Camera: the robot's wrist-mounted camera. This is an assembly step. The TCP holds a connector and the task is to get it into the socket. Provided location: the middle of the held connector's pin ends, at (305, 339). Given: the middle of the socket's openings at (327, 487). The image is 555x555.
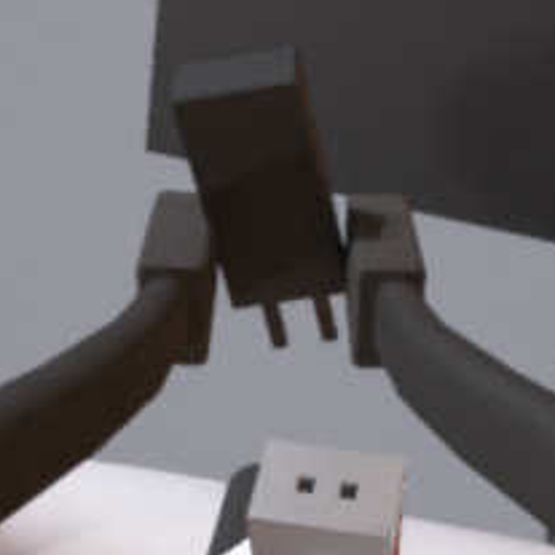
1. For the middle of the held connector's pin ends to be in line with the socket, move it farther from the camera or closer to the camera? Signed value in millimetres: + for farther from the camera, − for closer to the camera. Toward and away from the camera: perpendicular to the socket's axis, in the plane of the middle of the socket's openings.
0.2
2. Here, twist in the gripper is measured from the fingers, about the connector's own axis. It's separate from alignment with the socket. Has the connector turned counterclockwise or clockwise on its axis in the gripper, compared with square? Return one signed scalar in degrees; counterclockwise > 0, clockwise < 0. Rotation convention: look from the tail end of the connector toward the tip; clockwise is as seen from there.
-1
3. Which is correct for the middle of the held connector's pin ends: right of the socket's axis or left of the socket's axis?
left
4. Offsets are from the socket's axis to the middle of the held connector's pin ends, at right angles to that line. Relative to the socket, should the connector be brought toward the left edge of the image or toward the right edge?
It should be brought toward the right edge.
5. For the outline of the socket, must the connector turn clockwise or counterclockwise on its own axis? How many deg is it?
clockwise, 11°
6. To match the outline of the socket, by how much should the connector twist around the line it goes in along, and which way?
Clockwise, 11°.
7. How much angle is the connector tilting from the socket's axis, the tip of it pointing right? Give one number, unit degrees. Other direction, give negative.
10
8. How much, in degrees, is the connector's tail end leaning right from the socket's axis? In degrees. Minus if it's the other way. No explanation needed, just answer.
-10
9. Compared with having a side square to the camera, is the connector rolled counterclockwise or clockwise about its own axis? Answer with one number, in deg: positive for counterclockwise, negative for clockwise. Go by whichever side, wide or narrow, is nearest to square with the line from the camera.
-10
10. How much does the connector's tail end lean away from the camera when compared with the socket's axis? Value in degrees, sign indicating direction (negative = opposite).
6
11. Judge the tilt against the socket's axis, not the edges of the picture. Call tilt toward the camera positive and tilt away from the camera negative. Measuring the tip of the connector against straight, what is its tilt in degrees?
+6°
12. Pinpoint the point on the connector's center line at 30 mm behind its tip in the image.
(239, 90)
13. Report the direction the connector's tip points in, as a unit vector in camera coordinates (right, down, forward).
[0.21, 0.81, 0.55]
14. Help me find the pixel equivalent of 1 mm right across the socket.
8.6
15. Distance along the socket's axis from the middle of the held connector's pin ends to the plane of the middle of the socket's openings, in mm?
26.0 mm
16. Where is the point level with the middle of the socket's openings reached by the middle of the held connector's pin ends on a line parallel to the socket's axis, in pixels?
(309, 489)
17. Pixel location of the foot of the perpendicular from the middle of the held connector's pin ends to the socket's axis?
(325, 337)
